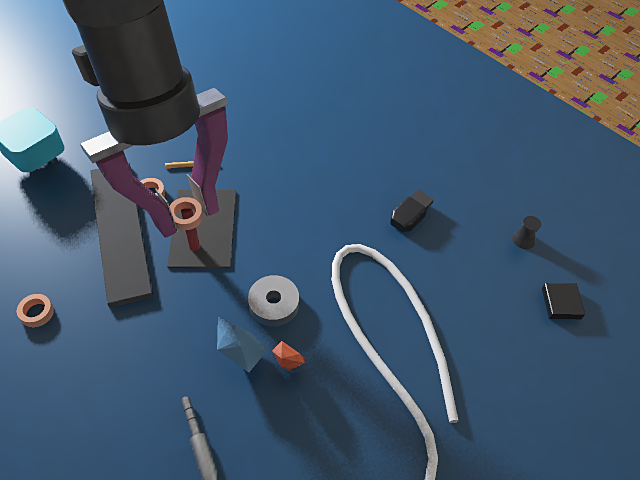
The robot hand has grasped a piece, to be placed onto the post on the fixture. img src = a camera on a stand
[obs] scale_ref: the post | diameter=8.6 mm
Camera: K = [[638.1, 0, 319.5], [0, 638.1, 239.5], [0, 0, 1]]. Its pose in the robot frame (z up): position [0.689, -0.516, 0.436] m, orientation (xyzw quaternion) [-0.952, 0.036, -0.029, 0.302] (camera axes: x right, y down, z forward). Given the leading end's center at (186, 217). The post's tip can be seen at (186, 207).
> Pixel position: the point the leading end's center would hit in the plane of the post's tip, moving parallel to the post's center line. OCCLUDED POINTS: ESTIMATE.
(186, 217)

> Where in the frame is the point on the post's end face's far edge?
(185, 203)

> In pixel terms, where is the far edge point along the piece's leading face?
(183, 204)

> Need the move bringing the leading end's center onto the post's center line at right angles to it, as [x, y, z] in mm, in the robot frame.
[-0.6, 9.2, 0.0]

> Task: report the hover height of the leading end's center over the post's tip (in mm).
1

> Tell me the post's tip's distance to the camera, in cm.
49.2 cm

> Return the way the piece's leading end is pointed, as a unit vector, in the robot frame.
[-0.02, 0.03, -1.00]

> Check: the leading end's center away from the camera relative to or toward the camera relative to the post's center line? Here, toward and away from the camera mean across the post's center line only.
toward

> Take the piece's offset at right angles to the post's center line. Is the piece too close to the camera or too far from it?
Too close

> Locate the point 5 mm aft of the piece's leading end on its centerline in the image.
(185, 213)

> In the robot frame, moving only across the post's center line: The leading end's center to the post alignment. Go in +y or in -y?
+y

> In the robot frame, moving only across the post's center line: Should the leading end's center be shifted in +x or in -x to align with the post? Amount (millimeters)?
1 mm -x
